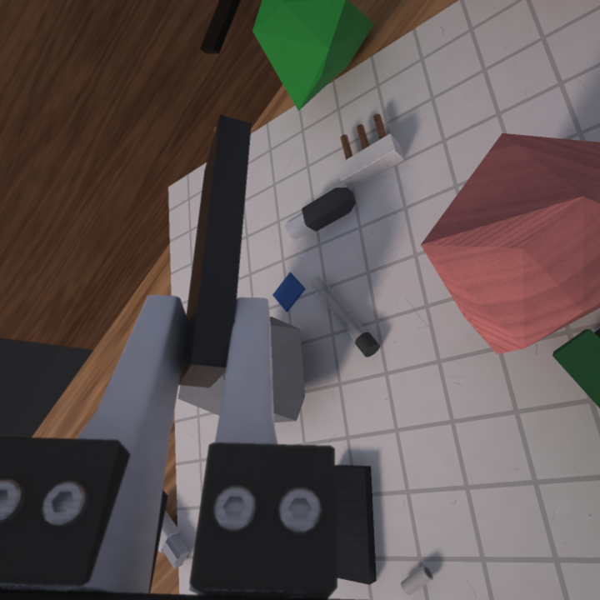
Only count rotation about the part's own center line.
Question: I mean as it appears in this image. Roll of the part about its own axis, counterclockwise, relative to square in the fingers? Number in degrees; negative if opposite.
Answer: -20
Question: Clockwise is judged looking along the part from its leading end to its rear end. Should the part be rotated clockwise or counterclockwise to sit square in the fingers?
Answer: clockwise
